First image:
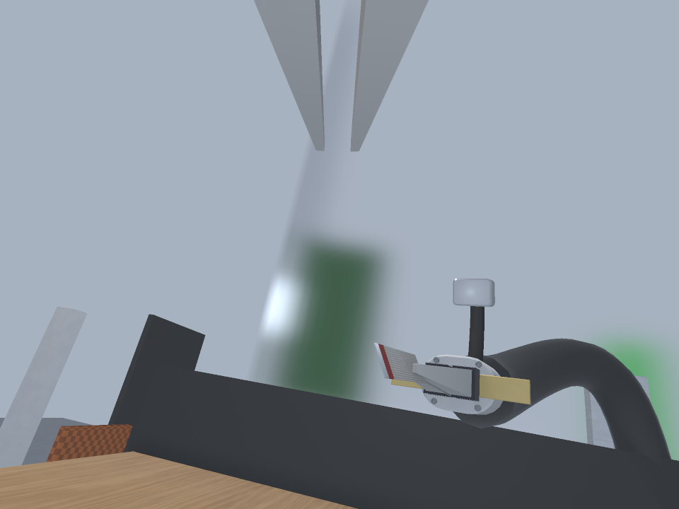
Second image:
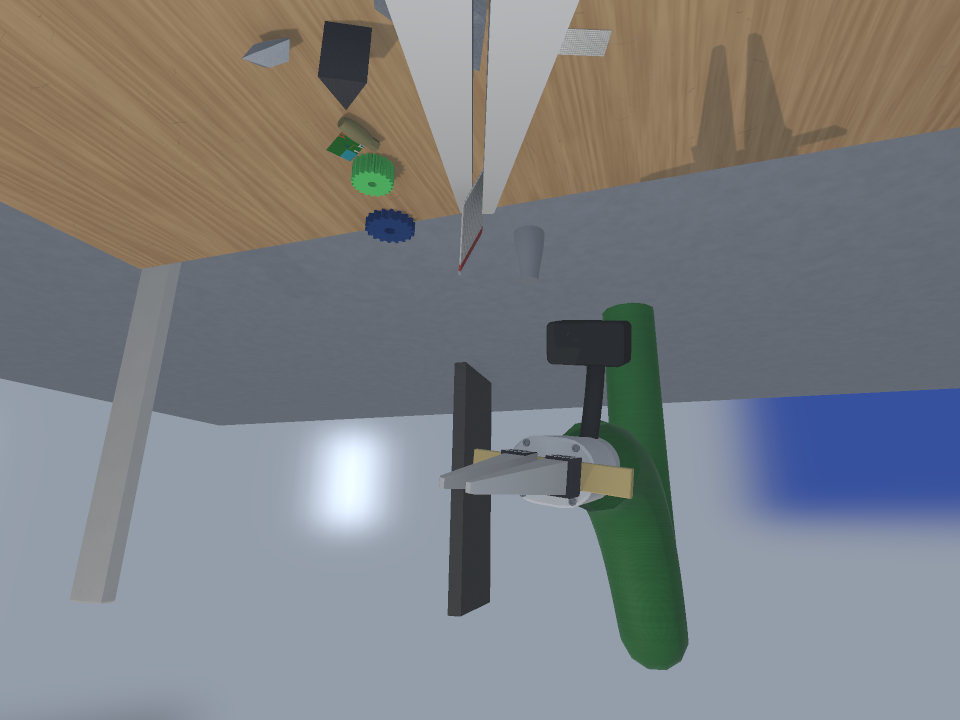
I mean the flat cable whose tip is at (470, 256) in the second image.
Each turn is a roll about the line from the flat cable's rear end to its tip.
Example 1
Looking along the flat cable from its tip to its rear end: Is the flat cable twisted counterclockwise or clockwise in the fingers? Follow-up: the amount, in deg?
26 degrees counterclockwise
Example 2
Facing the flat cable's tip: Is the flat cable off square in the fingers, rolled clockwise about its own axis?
no
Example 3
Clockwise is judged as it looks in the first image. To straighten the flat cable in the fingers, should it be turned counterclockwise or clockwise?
clockwise
